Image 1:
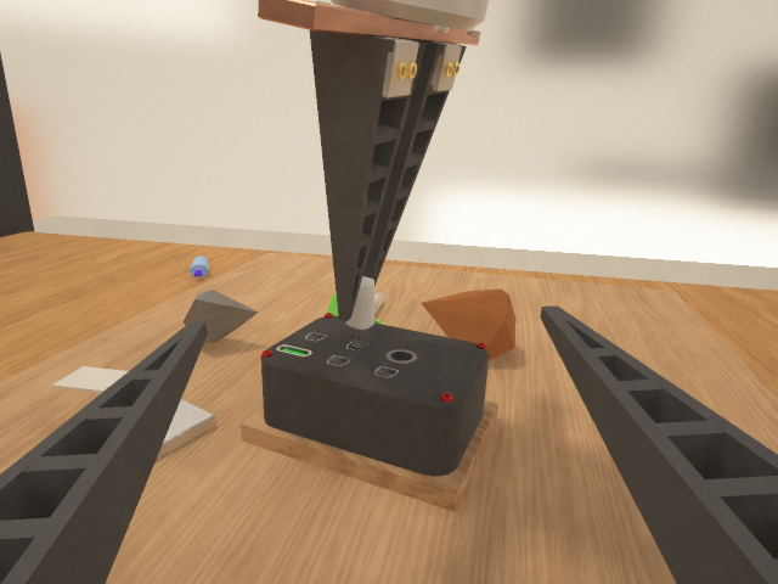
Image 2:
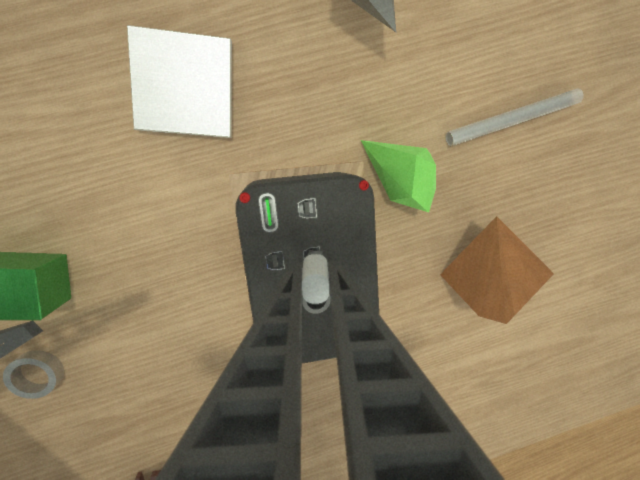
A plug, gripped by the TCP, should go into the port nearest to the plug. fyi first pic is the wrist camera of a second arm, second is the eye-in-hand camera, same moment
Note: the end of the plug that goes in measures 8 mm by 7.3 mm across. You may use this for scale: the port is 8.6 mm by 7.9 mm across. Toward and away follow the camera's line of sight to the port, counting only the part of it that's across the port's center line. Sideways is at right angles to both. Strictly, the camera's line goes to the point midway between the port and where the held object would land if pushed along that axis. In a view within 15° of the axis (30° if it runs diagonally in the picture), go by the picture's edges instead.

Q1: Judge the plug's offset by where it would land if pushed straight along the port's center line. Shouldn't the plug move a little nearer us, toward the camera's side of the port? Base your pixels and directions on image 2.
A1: Yes

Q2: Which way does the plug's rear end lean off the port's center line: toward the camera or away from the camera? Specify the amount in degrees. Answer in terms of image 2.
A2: Away, 0.8°

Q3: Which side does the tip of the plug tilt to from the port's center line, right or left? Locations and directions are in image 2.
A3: Right

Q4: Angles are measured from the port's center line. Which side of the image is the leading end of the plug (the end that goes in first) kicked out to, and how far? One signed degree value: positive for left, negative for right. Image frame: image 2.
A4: -8.1°
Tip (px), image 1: (359, 344)
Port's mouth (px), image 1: (356, 346)
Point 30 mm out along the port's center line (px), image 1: (357, 288)
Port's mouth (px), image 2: (312, 256)
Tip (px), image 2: (315, 258)
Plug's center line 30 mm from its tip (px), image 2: (315, 284)
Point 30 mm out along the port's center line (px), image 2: (320, 276)
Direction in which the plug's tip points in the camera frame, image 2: [-0.03, -0.32, 0.95]
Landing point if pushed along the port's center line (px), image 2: (315, 258)
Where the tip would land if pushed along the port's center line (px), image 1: (359, 345)

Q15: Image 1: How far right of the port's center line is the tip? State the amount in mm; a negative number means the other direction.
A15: 1.6

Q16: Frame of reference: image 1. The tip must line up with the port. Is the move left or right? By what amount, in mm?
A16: Left, 1.6 mm
